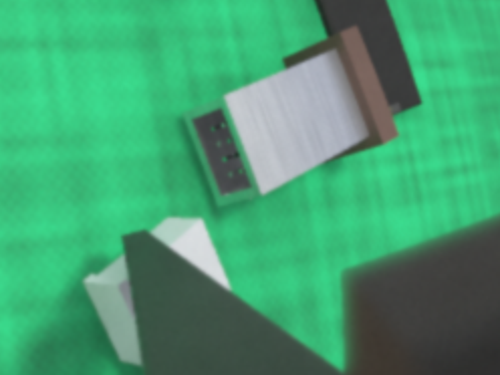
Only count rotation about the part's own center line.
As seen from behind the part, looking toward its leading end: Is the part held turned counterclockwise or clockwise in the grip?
Counterclockwise

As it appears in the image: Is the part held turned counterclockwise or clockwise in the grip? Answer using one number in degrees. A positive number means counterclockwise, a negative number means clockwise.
+13

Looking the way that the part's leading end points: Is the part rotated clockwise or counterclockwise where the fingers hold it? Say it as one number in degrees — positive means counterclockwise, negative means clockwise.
+13
